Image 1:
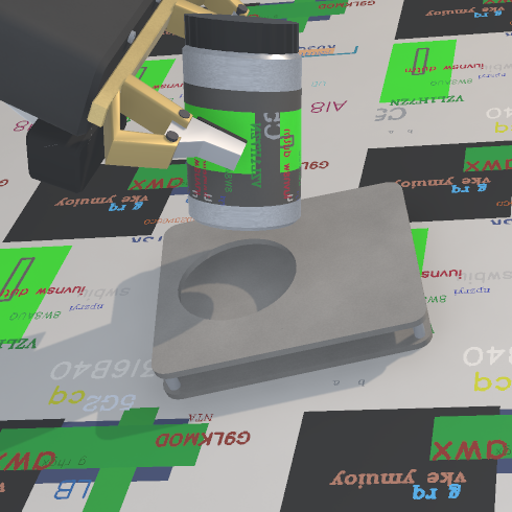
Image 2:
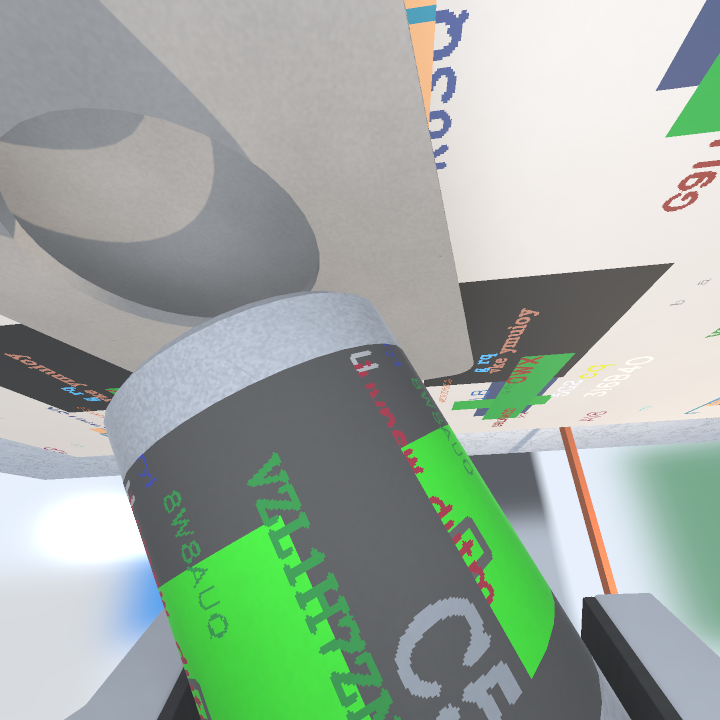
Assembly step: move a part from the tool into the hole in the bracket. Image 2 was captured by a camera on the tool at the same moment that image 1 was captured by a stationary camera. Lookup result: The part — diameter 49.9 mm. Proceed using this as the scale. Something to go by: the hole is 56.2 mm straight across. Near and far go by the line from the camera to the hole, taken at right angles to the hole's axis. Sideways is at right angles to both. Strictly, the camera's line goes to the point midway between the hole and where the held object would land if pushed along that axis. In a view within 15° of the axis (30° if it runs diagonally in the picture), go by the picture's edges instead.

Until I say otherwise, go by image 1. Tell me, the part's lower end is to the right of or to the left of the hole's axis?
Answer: Right

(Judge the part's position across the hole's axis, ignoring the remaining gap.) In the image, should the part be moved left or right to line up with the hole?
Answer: Left

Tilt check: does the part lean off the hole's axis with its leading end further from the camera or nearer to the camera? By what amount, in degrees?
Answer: 19 deg nearer

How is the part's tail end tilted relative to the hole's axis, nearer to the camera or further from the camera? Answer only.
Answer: Further

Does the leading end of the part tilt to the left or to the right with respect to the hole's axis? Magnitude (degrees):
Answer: 20 deg left

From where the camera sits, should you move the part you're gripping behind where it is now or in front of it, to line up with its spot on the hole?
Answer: In front

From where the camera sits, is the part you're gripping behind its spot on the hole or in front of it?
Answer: Behind
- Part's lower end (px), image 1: (245, 217)
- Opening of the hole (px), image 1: (237, 277)
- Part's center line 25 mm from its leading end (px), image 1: (244, 163)
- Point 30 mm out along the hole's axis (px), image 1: (216, 228)
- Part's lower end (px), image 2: (257, 371)
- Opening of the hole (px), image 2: (177, 255)
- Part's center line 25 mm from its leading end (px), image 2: (317, 495)
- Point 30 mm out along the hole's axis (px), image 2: (145, 398)
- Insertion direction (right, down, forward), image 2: [-0.04, -0.90, 0.43]
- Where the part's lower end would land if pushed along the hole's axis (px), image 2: (266, 272)
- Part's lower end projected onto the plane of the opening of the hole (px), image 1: (260, 255)
